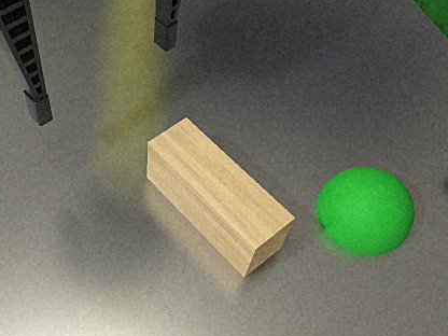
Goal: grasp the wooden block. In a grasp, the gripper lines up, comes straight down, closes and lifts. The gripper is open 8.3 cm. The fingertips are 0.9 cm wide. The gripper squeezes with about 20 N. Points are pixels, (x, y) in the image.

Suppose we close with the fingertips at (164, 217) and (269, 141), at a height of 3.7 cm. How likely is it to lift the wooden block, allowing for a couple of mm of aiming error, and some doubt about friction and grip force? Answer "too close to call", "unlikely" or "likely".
too close to call
